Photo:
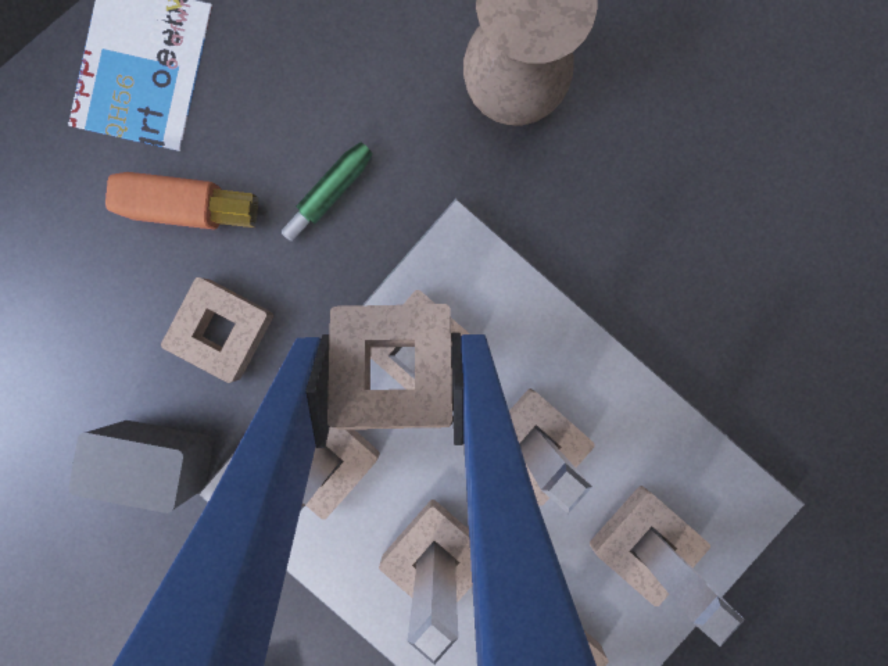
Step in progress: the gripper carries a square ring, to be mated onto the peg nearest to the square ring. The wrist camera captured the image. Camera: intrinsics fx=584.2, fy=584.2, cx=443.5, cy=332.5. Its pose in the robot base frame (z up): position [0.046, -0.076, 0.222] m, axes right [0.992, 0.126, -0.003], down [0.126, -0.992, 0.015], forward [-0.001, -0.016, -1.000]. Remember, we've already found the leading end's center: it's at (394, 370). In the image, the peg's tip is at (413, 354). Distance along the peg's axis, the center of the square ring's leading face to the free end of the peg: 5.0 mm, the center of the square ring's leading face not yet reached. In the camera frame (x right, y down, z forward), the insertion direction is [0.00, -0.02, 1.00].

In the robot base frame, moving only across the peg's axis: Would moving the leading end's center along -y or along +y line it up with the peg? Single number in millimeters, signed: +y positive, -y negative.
4.4
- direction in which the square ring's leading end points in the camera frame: [0.03, 0.22, 0.98]
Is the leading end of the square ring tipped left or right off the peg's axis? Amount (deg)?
right, 1.4°
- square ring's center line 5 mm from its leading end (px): (392, 367)
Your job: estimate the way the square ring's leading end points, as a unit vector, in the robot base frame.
[0.05, -0.23, -0.97]
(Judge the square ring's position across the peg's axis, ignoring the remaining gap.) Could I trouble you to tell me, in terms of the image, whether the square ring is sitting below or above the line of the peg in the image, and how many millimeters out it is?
Below, 3.8 mm
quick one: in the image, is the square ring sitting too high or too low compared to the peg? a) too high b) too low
b
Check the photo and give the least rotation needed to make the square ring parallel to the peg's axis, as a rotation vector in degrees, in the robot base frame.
[13, 3, 0]
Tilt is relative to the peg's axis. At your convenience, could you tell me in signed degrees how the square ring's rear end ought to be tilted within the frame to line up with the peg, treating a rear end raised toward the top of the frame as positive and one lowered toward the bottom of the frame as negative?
-13.3°
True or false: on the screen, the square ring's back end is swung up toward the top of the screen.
True
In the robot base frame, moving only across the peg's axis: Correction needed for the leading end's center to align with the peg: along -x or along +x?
+x
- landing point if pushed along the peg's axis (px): (395, 368)
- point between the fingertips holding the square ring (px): (393, 360)
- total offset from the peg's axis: 6.0 mm
